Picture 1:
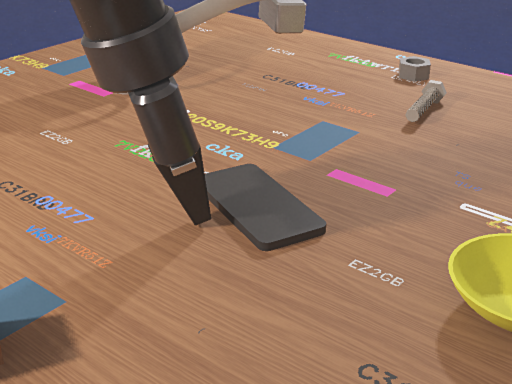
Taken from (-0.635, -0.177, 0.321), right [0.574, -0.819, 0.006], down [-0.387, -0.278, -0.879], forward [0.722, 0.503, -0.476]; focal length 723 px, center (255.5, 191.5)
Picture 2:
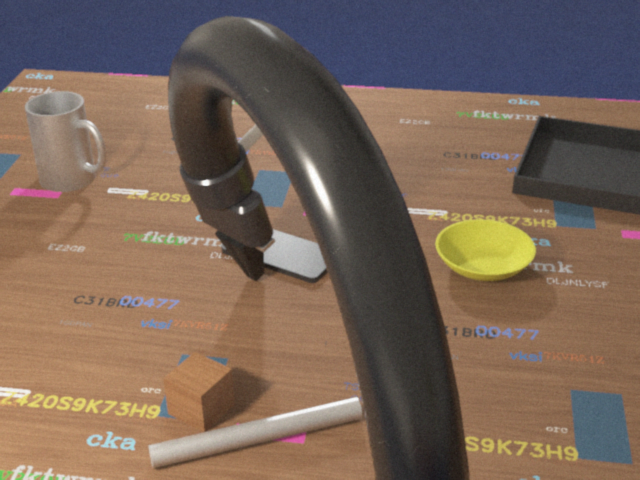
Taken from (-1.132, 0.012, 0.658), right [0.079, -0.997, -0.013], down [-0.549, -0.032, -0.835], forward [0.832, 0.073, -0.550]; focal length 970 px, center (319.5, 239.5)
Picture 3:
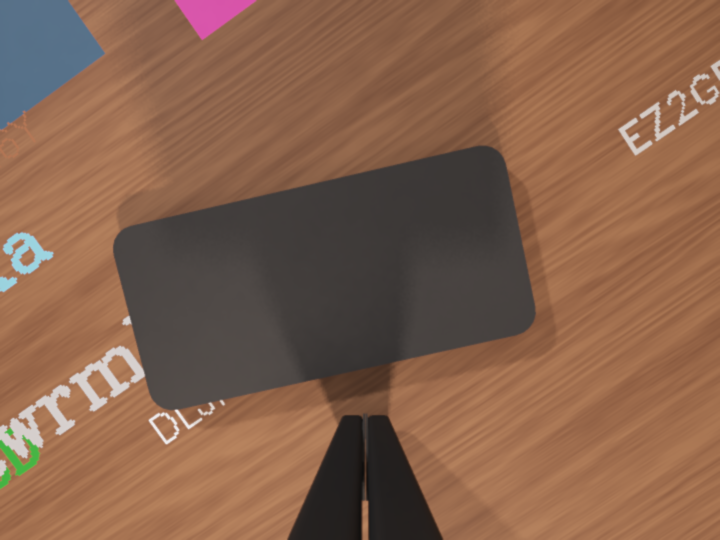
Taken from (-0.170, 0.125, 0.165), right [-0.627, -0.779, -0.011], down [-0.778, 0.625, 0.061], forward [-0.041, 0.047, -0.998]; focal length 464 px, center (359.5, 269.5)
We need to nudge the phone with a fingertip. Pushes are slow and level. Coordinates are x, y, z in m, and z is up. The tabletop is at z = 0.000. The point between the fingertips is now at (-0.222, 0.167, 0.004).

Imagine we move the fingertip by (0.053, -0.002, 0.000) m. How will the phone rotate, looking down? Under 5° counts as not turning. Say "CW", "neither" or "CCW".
CW
